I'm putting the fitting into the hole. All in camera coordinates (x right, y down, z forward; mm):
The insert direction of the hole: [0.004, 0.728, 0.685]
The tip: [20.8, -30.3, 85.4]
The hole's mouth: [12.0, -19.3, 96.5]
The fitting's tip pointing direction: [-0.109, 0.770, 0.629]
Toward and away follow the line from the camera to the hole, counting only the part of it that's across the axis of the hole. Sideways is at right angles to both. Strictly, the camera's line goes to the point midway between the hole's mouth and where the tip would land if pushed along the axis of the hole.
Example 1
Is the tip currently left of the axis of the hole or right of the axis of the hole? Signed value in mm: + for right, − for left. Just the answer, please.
8.8
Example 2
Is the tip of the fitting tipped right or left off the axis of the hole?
left
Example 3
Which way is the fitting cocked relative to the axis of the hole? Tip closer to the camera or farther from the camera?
closer
